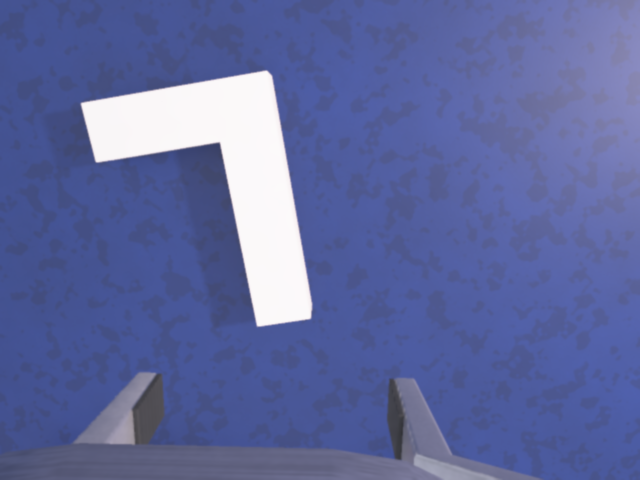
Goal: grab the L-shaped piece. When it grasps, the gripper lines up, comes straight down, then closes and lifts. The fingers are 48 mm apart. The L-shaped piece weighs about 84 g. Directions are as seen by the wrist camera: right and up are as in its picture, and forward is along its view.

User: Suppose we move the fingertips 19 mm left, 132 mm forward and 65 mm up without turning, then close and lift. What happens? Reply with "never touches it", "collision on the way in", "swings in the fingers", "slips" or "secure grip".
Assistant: secure grip
